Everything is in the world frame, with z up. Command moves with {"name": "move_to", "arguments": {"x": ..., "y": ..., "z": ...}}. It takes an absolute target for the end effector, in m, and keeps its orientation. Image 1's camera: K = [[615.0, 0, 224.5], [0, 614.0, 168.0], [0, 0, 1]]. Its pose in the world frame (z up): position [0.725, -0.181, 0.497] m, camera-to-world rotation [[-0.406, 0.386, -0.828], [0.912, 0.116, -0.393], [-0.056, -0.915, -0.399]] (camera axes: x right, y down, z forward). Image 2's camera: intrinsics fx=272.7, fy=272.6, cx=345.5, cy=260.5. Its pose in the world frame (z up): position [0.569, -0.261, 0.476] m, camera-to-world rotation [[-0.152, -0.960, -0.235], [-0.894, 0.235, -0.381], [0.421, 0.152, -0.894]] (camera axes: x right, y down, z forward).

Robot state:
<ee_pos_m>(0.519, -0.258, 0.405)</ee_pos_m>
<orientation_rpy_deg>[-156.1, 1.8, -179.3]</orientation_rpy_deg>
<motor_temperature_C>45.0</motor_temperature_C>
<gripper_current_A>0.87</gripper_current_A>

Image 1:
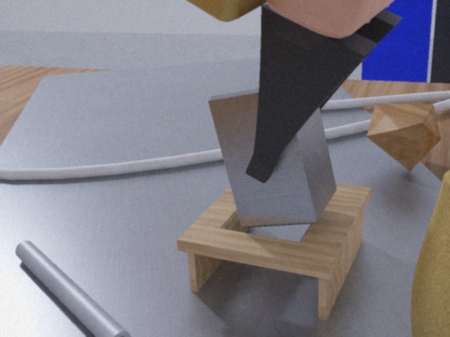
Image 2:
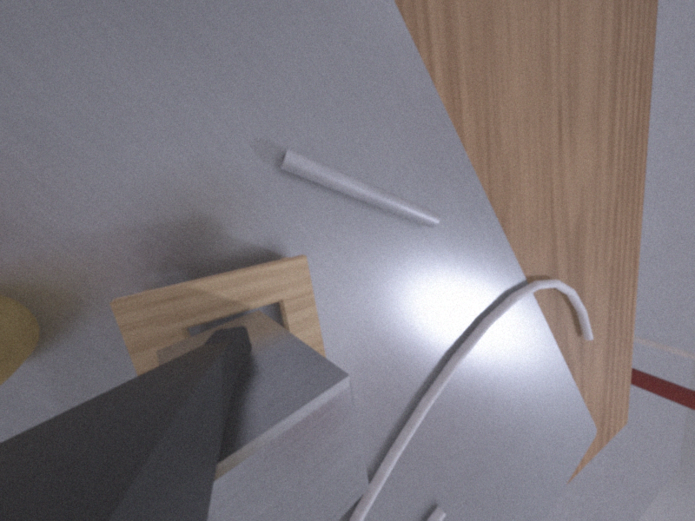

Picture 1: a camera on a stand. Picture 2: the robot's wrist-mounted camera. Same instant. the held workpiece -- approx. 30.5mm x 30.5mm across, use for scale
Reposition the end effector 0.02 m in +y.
{"name": "move_to", "arguments": {"x": 0.519, "y": -0.238, "z": 0.405}}
